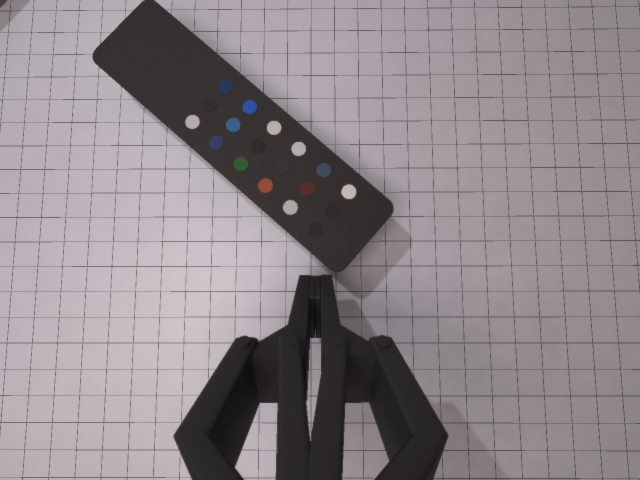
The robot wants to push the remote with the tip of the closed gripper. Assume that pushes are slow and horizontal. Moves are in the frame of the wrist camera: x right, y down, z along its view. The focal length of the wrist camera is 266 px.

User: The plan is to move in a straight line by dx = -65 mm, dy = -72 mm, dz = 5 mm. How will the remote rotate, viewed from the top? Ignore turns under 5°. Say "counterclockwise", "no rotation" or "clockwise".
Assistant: no rotation

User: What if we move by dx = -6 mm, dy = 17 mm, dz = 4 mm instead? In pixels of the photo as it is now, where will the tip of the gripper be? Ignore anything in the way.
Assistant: (304, 325)

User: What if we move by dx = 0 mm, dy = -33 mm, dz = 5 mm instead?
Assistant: (316, 228)
